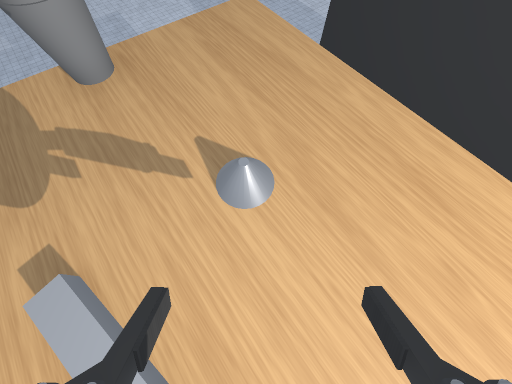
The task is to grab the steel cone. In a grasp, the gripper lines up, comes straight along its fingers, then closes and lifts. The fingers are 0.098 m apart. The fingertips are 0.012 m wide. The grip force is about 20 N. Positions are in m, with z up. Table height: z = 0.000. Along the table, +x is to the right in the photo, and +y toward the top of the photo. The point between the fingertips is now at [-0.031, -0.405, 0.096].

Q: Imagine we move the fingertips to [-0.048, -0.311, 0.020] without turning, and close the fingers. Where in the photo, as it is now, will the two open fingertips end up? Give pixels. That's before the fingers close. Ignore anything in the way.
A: [194, 193] and [292, 193]

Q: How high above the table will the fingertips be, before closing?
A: 0.020 m

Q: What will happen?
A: The fingers miss it, and close on air.

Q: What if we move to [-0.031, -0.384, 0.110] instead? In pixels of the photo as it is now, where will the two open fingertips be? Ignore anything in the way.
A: [167, 250] and [366, 250]

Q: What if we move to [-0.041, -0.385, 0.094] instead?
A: [158, 257] and [335, 256]
